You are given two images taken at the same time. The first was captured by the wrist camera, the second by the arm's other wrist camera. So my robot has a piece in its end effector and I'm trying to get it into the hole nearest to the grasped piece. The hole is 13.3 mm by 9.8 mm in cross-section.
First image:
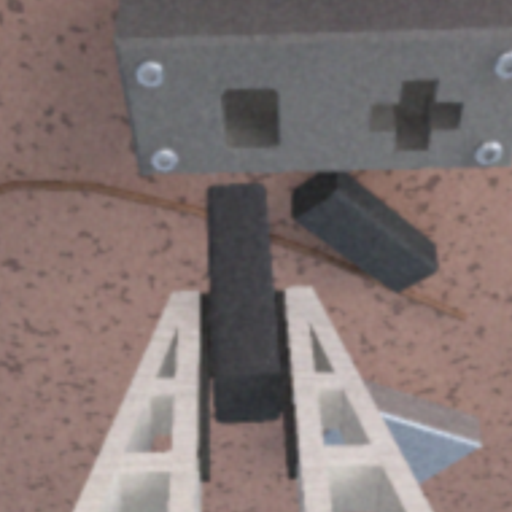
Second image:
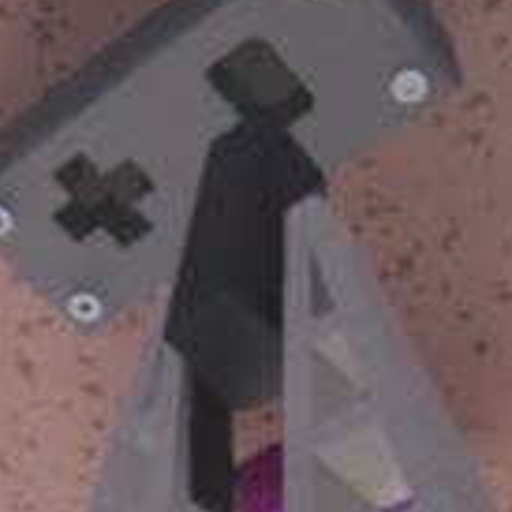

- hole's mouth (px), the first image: (250, 120)
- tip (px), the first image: (236, 212)
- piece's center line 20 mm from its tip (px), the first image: (242, 312)
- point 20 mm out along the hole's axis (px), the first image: (248, 203)
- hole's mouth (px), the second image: (260, 88)
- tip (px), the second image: (268, 164)
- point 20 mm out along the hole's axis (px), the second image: (254, 159)
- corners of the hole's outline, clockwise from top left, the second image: (200, 72), (258, 31), (320, 103), (263, 142)
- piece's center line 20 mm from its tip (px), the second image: (251, 262)
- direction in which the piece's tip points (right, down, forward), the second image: [0.10, -0.61, 0.79]
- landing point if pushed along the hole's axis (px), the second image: (273, 83)
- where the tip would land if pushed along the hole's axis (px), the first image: (240, 118)

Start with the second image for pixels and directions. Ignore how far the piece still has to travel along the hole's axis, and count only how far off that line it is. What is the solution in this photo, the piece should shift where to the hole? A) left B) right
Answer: A

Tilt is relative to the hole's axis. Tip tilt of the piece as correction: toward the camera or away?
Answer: As correction, the tip should be tilted 2° away from the camera.

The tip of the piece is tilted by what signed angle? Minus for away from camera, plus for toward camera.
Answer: +2°

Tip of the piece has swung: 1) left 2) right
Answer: 2

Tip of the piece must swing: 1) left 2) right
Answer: 1
